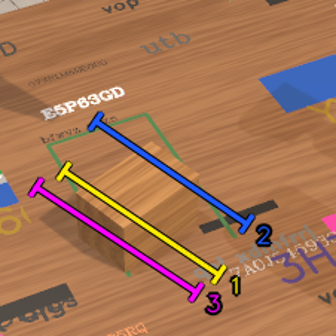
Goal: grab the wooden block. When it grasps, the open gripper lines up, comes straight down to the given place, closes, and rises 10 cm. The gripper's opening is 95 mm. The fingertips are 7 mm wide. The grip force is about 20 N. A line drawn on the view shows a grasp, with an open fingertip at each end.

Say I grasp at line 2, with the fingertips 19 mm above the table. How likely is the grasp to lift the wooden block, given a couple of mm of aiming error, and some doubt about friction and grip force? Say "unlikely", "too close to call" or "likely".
likely
